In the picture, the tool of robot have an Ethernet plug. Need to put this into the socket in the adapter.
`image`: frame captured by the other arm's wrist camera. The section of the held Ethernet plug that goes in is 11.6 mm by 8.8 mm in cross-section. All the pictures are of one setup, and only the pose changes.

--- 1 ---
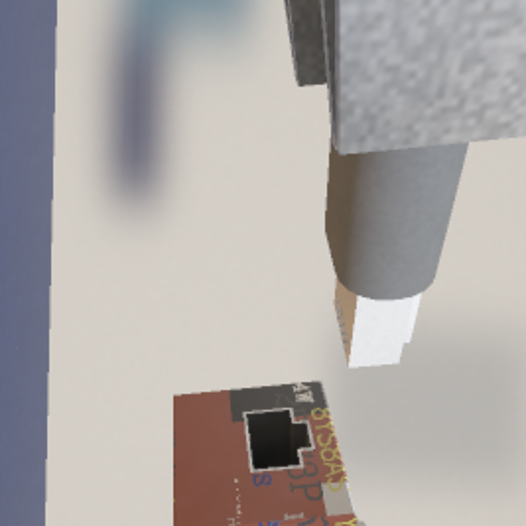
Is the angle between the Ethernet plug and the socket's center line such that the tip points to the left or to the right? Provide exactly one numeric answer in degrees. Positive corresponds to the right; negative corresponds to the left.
-2
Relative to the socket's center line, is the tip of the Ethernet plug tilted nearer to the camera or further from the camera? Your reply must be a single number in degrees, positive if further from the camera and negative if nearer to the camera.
11
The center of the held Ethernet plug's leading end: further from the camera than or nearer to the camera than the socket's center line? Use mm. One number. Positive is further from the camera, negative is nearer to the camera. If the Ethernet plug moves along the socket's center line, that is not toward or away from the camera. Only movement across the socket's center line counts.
2.1
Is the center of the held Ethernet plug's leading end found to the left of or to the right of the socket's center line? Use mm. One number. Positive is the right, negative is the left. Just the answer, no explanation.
13.1
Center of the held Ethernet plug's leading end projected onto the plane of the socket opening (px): (357, 430)

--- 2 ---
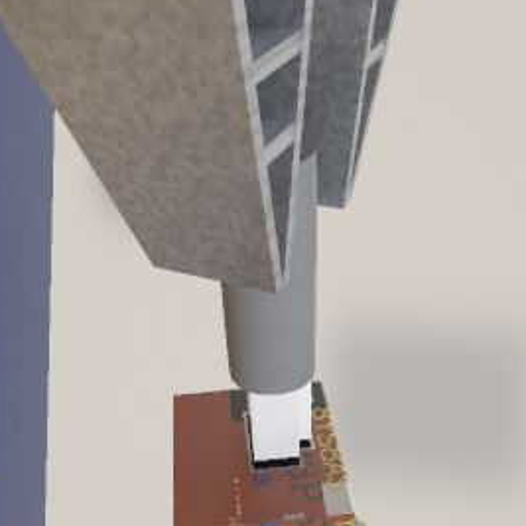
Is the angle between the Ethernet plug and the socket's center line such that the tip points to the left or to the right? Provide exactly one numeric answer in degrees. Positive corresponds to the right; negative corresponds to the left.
0
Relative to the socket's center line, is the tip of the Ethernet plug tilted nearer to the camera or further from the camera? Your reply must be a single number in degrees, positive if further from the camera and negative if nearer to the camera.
0
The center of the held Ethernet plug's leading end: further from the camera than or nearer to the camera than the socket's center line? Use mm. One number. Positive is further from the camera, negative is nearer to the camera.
0.1
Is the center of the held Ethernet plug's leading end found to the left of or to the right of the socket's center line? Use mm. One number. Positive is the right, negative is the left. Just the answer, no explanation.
0.1
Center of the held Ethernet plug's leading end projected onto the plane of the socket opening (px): (272, 438)

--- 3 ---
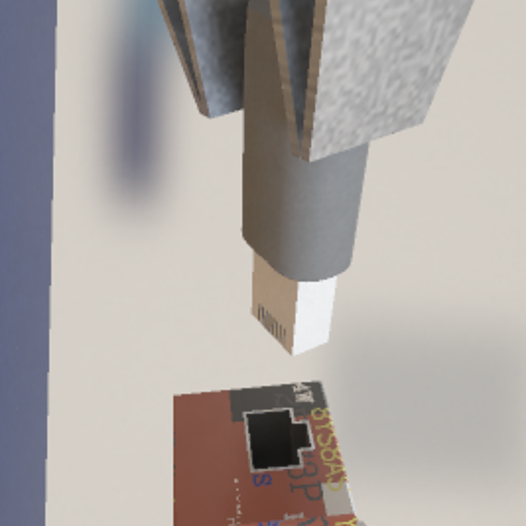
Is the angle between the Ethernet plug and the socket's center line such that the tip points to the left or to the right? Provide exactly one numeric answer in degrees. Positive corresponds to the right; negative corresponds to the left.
-4
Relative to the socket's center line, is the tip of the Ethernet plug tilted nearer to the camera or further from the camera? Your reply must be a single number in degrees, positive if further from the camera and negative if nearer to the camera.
4
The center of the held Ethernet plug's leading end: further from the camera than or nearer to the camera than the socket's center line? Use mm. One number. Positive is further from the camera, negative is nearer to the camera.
12.6
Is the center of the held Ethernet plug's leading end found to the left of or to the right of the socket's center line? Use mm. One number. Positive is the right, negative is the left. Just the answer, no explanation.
3.1
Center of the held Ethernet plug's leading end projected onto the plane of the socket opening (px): (289, 384)

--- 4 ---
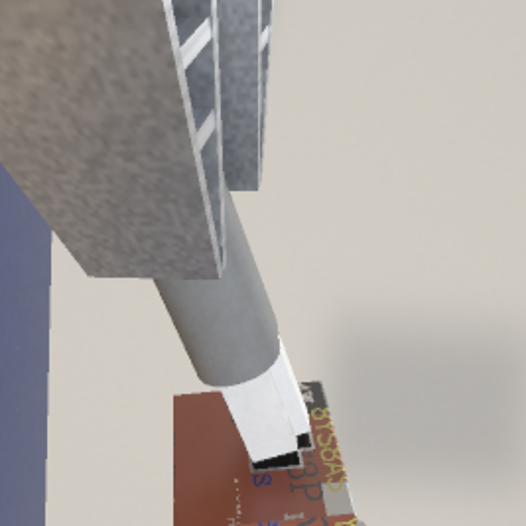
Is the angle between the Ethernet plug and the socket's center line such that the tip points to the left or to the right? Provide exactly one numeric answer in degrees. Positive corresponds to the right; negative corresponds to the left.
16
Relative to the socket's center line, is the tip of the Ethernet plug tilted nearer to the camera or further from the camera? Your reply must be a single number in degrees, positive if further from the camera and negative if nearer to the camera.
-7
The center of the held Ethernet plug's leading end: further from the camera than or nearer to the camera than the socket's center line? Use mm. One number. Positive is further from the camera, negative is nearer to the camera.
-2.4
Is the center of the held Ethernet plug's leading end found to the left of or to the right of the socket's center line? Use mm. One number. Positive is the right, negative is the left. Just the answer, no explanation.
0.2
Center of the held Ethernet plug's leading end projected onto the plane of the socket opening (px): (274, 449)

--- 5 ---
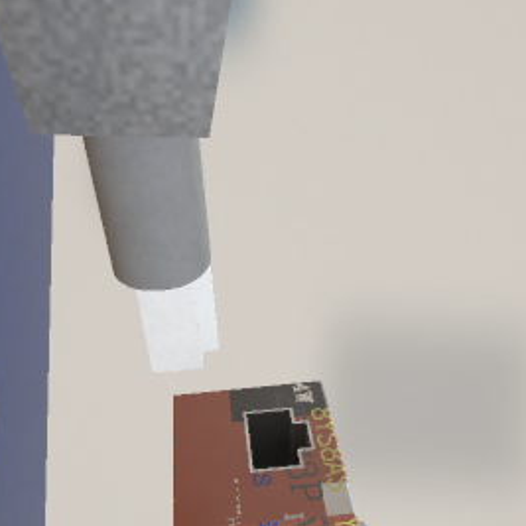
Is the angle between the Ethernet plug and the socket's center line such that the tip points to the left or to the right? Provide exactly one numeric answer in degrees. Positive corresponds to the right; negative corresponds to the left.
0
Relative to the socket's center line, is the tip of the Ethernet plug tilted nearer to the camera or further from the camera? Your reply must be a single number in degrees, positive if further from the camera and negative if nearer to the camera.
4
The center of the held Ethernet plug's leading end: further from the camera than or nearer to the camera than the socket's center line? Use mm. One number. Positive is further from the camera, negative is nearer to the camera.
0.9
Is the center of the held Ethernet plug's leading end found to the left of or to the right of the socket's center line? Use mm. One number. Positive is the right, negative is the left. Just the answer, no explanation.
-12.2
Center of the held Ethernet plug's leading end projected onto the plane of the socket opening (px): (193, 442)
